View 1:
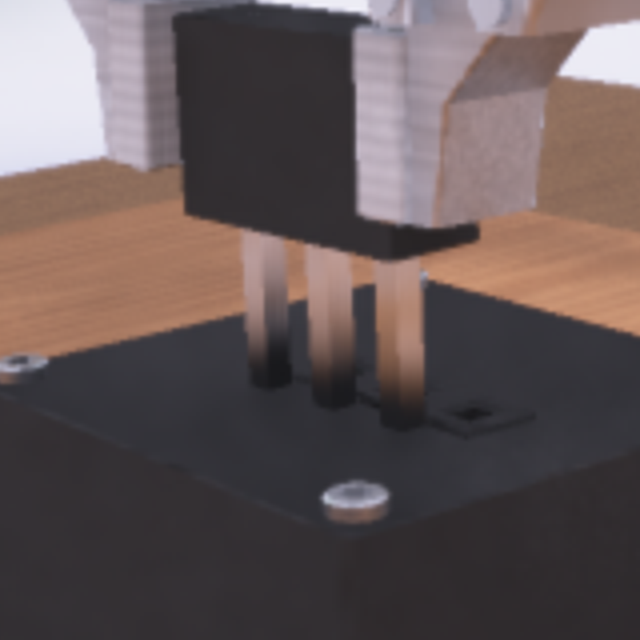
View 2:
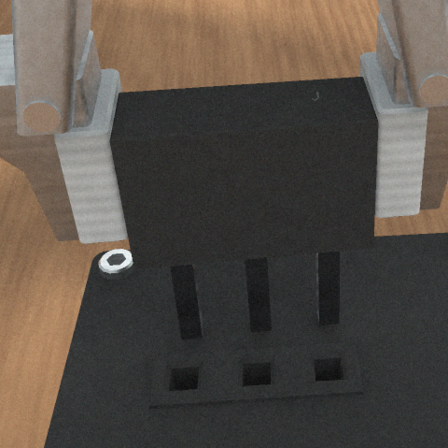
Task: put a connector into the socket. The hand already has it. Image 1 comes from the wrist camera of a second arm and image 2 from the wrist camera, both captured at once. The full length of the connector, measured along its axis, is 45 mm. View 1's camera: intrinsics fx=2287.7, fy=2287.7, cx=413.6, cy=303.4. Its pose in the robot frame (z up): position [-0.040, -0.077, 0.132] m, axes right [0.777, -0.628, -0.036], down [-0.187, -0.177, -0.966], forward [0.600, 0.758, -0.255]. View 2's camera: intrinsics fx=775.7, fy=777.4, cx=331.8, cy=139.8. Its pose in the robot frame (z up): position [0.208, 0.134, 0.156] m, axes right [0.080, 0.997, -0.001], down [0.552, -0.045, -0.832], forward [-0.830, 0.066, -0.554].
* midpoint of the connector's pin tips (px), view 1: x=335, y=404
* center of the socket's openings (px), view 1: x=407, y=388
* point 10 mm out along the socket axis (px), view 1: x=404, y=307
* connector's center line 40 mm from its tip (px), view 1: x=319, y=64
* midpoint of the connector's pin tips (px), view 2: x=260, y=324
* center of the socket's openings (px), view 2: x=256, y=371
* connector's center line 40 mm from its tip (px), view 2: x=246, y=134
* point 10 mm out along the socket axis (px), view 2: x=253, y=329
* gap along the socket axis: 0.2 mm
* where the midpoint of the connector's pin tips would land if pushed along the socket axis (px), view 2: x=260, y=324
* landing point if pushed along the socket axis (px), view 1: x=335, y=405
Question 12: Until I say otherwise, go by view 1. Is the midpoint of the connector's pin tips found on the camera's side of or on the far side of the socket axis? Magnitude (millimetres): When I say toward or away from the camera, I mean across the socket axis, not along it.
camera's side, 5.6 mm
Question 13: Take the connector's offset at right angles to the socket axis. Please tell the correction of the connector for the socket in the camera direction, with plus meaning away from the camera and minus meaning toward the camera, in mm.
+5.6 mm
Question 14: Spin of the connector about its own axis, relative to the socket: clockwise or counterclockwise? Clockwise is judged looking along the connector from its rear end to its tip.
counterclockwise
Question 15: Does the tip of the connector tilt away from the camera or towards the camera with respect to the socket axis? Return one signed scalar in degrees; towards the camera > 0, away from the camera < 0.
0
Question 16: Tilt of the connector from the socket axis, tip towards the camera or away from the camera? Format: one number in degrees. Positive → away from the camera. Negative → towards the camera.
0
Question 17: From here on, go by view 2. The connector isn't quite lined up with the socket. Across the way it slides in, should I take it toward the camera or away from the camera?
toward
